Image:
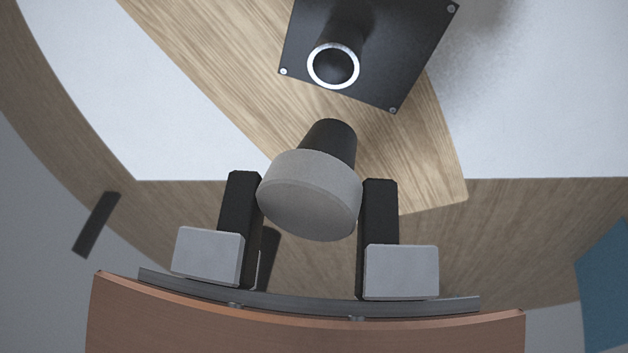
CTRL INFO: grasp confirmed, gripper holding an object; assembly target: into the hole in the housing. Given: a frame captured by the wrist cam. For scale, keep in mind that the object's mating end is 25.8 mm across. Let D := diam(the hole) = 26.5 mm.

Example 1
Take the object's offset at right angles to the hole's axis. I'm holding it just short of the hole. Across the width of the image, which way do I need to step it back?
To the left.

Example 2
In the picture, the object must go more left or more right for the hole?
More left

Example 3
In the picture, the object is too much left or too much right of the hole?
Too much right

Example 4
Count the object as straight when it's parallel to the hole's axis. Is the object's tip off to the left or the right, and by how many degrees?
The right, 6°

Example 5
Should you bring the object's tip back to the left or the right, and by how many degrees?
The left, 6°

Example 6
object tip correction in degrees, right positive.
-6
